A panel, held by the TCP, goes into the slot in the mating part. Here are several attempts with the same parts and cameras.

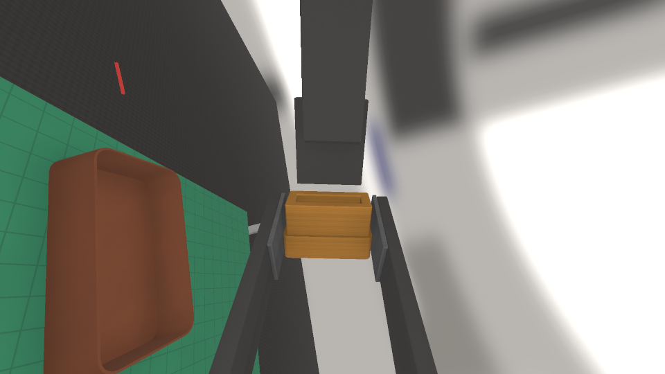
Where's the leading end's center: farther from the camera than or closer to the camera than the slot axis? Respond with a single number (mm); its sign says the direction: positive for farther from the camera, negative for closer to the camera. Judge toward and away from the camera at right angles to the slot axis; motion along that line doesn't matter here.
0
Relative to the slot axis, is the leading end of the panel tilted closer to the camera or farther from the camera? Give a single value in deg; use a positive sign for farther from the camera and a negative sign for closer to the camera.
0
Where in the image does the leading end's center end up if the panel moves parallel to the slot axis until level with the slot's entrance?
(328, 198)

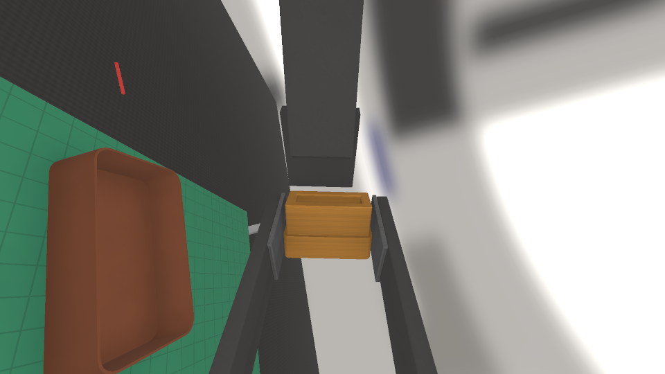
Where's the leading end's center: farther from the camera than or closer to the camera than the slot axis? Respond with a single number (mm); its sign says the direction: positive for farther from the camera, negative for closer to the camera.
2
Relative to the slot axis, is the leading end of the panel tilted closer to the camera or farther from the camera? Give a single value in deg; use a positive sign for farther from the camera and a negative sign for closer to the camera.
19
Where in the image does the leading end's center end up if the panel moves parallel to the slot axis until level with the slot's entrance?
(320, 196)

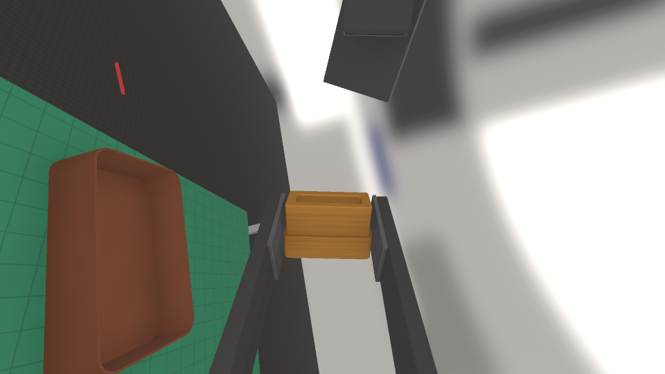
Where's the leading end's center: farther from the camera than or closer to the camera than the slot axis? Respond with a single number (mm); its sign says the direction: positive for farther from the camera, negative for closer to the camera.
8
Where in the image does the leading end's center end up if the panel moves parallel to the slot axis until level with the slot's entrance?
(349, 192)

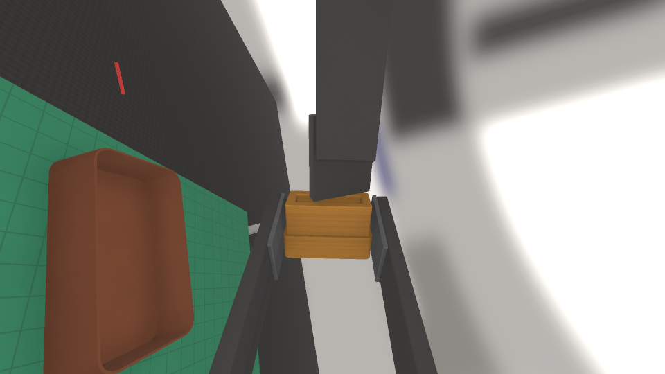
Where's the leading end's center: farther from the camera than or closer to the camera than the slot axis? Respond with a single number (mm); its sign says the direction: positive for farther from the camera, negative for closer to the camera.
0
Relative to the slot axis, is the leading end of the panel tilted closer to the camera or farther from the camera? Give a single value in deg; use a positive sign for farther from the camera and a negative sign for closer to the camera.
0
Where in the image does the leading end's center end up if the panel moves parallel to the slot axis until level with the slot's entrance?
(340, 198)

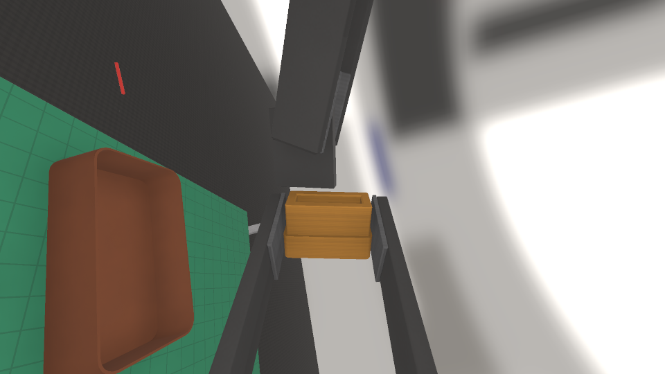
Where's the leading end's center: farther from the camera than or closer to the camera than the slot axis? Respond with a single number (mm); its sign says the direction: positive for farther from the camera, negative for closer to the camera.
5
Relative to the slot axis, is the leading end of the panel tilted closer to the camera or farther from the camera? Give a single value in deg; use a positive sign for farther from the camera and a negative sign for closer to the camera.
-8
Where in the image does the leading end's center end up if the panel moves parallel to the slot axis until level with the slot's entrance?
(306, 193)

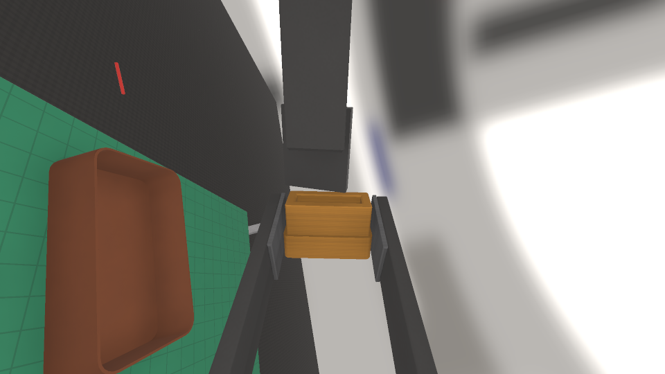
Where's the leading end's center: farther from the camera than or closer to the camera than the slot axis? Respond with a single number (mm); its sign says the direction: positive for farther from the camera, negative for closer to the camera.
1
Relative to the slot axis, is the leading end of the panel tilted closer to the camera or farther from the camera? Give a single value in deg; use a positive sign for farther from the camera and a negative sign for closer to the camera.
0
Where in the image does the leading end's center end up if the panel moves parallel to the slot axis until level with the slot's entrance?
(316, 197)

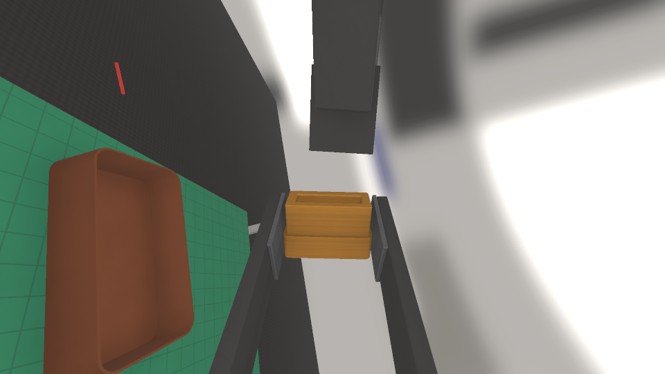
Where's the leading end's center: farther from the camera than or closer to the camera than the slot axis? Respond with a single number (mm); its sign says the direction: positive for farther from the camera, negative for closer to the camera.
6
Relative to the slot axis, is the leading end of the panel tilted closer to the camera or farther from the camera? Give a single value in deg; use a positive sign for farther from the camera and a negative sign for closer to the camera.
-12
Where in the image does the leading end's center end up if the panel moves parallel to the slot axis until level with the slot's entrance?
(339, 193)

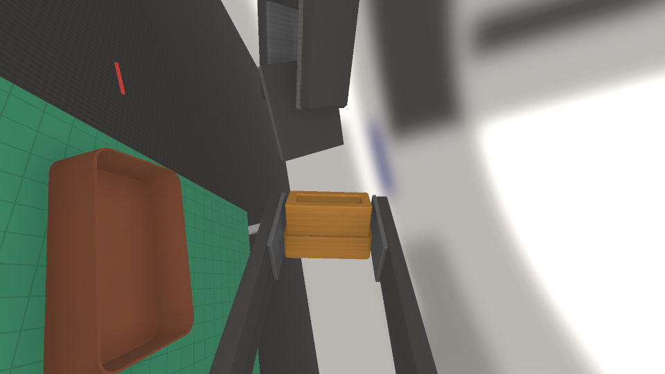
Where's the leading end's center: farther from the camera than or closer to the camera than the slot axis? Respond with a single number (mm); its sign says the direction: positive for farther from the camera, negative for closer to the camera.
3
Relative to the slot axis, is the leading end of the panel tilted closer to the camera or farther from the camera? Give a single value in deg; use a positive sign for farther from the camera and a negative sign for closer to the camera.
-1
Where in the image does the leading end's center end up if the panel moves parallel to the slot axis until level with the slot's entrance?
(313, 195)
